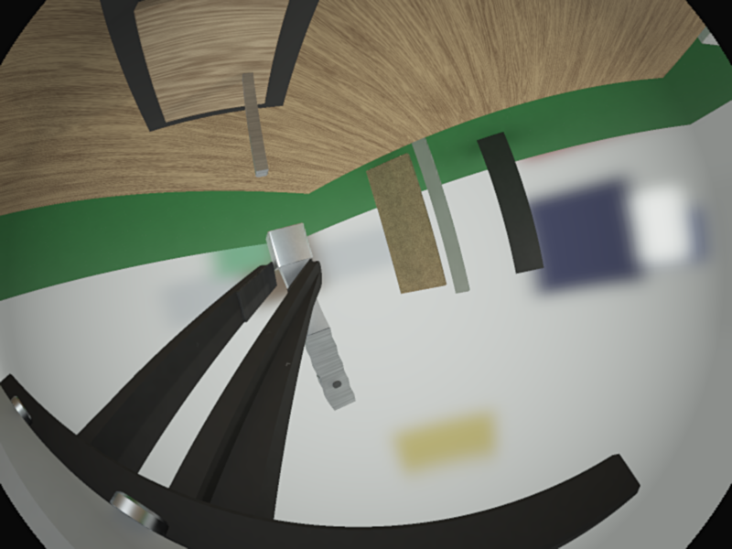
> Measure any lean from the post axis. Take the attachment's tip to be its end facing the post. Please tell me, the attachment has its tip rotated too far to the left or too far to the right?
Too far to the left.
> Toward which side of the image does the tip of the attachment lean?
Left
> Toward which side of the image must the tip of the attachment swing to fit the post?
Right
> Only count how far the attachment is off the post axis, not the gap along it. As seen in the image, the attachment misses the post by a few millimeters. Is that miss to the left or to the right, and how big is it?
To the right, 3.8 mm
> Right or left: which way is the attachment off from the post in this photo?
It's off to the right.
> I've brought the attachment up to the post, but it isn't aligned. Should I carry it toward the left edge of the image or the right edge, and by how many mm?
The left edge, 3.8 mm
